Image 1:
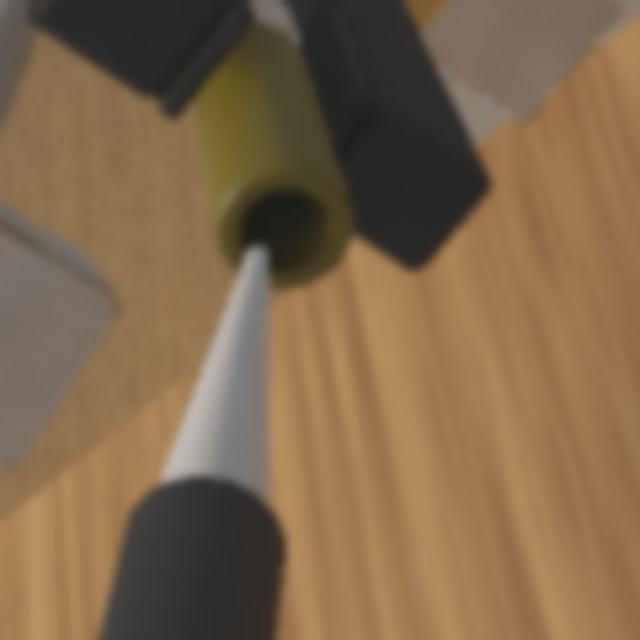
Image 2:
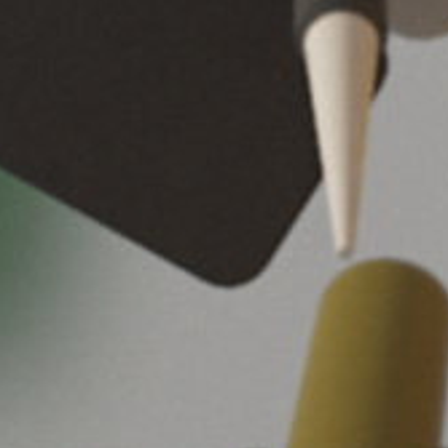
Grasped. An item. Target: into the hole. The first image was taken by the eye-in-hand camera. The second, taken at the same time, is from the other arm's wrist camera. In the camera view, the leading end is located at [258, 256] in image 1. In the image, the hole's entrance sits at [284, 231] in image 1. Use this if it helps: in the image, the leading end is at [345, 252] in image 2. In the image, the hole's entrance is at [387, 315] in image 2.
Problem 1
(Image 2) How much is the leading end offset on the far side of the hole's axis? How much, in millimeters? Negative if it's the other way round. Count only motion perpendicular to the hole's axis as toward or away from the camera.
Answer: 1.5

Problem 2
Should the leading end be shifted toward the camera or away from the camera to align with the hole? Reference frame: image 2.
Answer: toward

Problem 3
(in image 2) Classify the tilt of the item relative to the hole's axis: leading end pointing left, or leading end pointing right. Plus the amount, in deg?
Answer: right, 8 degrees

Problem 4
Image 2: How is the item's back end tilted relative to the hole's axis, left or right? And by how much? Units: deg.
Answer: left, 8 degrees

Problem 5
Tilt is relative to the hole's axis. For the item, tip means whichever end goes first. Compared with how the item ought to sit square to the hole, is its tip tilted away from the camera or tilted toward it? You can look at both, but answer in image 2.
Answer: Away from the camera

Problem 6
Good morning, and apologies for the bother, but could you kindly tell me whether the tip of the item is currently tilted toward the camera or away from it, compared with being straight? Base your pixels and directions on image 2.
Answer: Away

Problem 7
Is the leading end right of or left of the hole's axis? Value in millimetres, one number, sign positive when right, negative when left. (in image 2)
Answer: -3.6

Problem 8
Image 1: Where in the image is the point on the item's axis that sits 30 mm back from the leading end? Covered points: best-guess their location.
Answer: [202, 562]

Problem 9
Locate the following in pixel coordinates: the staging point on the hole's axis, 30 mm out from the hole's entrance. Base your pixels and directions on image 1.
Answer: [343, 482]

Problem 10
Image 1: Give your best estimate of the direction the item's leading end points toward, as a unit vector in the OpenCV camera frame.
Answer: [0.13, -0.39, 0.91]

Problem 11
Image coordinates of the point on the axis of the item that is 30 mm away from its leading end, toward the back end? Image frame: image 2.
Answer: [341, 27]

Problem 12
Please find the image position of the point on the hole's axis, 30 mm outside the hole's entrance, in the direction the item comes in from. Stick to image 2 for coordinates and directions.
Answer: [421, 110]

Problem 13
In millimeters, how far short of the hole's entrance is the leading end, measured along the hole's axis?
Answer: 9.3 mm

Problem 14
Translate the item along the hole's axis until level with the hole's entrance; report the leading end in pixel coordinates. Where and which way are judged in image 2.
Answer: [330, 325]

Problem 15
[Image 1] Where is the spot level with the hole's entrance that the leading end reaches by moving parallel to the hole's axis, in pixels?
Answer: [245, 192]

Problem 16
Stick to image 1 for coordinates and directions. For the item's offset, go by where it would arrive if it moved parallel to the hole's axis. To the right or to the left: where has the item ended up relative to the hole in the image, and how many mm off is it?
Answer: To the left, 2.0 mm

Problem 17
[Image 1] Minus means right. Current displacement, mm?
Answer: 2.0 mm
